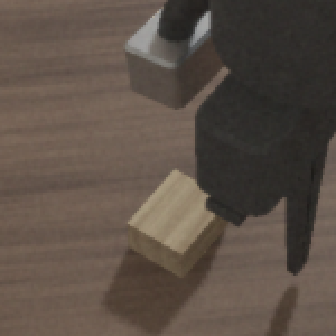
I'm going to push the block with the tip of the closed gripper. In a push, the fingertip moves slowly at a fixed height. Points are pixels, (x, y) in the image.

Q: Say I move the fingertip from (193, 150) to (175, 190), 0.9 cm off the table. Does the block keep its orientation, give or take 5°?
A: No.
